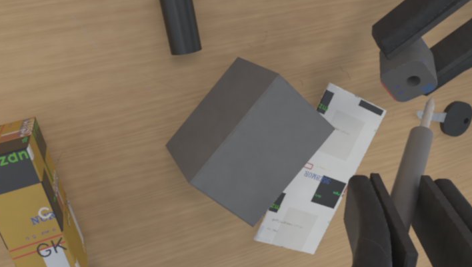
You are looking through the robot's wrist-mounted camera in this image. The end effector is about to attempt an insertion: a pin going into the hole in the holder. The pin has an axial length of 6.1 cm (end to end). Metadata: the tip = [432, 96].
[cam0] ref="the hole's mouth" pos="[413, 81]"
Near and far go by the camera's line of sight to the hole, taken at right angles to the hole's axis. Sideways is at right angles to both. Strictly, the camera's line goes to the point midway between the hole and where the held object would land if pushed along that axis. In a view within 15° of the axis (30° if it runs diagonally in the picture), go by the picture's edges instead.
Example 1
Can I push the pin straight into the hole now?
No. Tilt the pin's rear end 14° right and 9° to the far side, pivoting on its tip. Move the pin 5.5 mm left and 5.5 mm to the far side. Then slide it straight in.
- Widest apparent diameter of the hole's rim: 15 px
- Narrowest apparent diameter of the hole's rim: 10 px
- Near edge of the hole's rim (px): [412, 76]
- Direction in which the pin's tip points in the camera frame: [0.42, -0.67, 0.61]
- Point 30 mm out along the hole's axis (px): [420, 141]
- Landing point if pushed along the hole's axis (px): [427, 67]
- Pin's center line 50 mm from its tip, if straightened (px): [450, 225]
